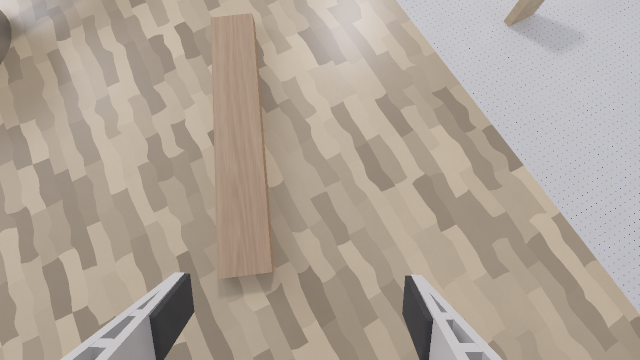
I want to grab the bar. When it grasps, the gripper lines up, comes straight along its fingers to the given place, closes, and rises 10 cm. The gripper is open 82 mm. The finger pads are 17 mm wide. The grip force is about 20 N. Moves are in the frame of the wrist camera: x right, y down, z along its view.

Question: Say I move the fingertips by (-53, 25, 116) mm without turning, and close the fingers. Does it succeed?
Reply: No.

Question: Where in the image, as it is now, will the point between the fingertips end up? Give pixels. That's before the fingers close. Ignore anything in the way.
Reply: (241, 269)

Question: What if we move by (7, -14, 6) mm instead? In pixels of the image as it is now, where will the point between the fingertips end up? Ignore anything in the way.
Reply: (315, 254)

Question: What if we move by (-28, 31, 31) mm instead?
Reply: (246, 331)

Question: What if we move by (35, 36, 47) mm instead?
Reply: (367, 326)

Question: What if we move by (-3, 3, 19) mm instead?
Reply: (294, 283)
